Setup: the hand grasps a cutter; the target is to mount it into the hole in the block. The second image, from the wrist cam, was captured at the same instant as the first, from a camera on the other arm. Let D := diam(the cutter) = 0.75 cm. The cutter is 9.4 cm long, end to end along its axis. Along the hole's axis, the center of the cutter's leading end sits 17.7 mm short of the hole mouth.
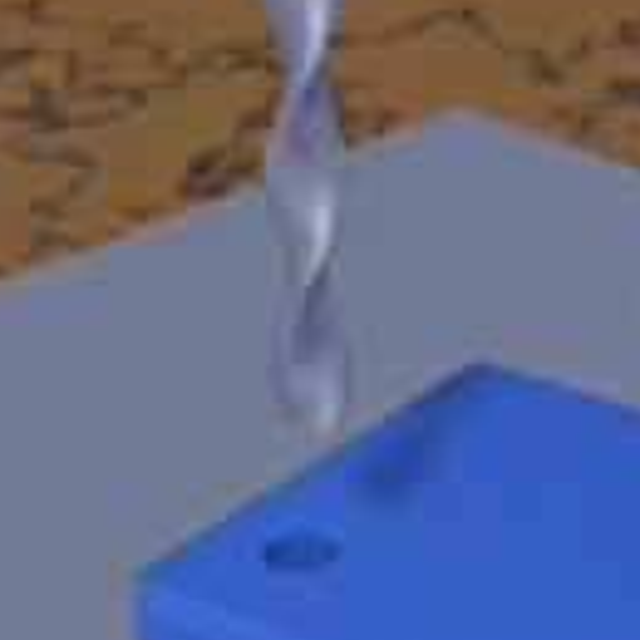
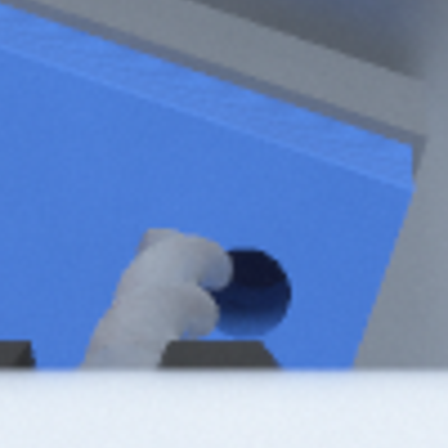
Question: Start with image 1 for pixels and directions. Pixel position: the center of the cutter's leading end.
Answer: [310, 419]
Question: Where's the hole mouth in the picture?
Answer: [299, 552]
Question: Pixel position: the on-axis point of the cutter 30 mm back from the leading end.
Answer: [301, 108]
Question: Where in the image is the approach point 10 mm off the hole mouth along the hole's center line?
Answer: [296, 460]
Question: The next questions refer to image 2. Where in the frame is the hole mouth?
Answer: [244, 293]
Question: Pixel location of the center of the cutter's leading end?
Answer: [185, 258]
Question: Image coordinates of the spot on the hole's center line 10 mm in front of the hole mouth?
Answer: [238, 315]
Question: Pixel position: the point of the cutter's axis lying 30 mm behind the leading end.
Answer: [155, 333]
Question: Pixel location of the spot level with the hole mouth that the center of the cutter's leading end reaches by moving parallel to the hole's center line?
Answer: [199, 222]
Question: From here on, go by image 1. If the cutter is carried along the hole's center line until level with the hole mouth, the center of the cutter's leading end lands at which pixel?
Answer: [315, 587]
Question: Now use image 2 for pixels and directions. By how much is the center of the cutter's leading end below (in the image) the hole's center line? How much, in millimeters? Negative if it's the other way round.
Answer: -5.9
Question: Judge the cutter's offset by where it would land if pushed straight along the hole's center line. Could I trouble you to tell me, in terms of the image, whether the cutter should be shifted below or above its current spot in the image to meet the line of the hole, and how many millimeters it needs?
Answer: Below, 5.9 mm
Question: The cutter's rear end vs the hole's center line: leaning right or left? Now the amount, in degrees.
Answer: 0 deg
